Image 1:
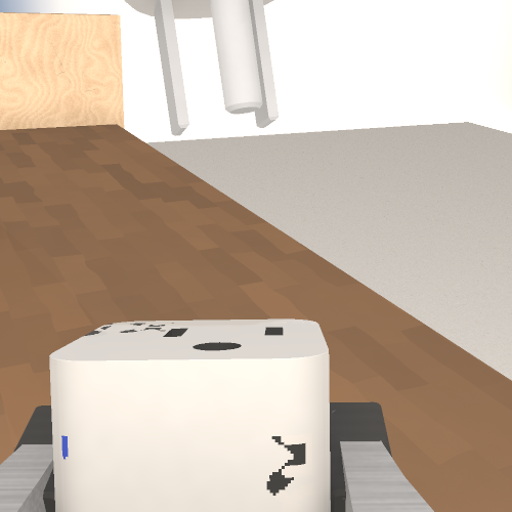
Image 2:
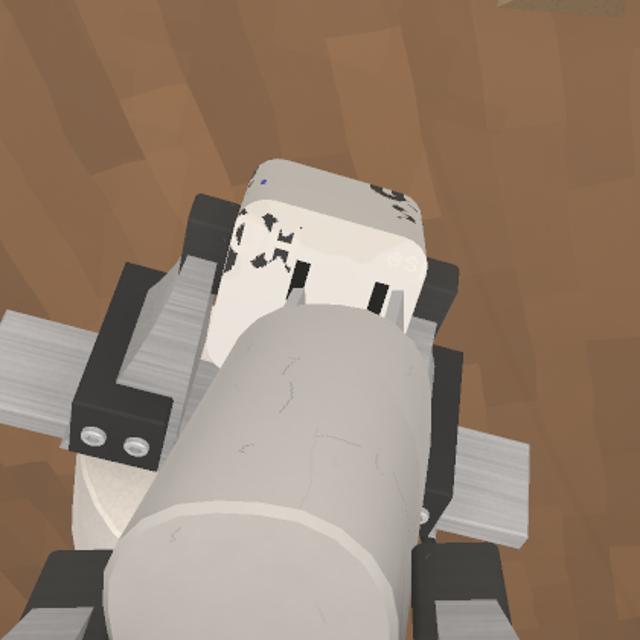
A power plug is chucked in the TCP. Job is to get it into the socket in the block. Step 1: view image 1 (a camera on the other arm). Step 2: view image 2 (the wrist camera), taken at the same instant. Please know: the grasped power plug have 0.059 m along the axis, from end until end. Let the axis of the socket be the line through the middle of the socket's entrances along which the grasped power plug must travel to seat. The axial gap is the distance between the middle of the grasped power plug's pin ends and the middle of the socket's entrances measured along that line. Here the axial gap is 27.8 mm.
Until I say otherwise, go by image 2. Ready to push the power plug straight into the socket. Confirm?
Not yet. Swing the power plug's rear end 6.7° right and 2.3° away from the camera, pivoting on its tip. Twist it 17.8° clockwise, as seen from its rear end. Move the power plug 3.4 mm left and 9.6 mm away from the camera. Then slide it straight in.
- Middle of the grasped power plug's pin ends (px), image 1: (233, 120)
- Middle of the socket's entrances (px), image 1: (221, 338)
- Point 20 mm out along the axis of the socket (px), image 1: (218, 172)
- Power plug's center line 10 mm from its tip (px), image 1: (222, 45)
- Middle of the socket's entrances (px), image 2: (328, 320)
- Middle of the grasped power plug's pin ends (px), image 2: (350, 347)
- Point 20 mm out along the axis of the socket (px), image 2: (323, 381)
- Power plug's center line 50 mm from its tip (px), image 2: (272, 580)
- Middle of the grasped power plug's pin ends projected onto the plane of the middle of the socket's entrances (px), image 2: (354, 266)
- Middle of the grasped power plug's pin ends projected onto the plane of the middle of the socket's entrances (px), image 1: (237, 326)
